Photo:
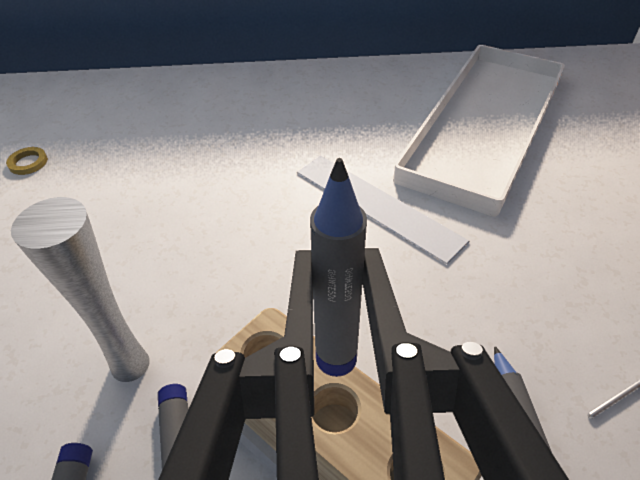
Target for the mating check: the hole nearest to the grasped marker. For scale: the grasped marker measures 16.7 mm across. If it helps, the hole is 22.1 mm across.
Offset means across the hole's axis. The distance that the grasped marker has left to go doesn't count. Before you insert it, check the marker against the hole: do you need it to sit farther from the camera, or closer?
Closer

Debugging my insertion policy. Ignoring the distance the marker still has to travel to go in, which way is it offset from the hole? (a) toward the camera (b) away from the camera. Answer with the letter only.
b

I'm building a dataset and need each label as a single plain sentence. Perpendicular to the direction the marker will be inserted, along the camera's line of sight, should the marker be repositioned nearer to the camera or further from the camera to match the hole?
It should be repositioned nearer to the camera.
